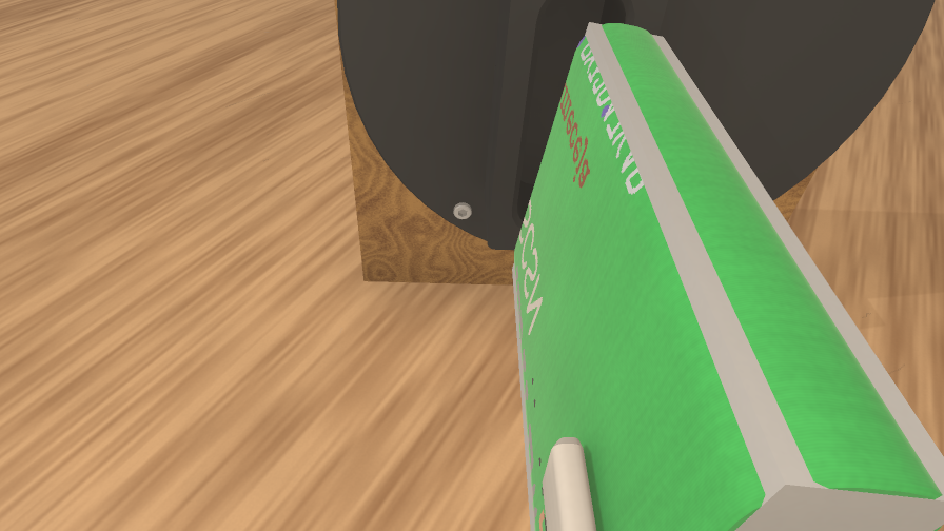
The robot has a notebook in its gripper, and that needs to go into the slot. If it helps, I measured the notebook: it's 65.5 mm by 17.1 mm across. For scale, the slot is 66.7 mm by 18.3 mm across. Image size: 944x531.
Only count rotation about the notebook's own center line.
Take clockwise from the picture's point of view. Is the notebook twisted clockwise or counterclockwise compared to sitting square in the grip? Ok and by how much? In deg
clockwise, 7.4°
